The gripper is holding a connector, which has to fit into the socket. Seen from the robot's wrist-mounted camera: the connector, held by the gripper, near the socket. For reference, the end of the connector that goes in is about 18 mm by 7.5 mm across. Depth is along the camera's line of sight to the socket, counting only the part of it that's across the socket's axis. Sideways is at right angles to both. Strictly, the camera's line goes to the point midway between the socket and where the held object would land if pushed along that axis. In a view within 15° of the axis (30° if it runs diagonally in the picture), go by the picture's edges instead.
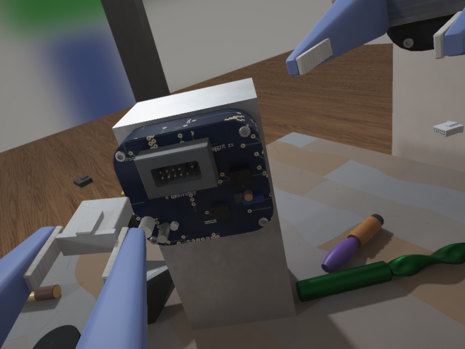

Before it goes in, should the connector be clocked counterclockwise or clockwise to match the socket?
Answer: counterclockwise

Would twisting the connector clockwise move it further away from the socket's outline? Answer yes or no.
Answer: Yes

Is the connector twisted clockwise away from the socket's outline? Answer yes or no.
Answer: Yes

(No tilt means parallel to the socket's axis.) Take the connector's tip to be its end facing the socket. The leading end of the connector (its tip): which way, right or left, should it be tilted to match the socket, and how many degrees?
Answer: Right, 3°

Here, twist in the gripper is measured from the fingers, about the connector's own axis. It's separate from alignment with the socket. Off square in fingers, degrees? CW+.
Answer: -7°

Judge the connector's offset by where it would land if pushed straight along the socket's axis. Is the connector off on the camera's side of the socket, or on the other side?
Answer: the other side

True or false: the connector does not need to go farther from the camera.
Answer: True

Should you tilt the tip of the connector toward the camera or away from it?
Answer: away

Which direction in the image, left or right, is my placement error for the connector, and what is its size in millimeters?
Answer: Left, 17 mm
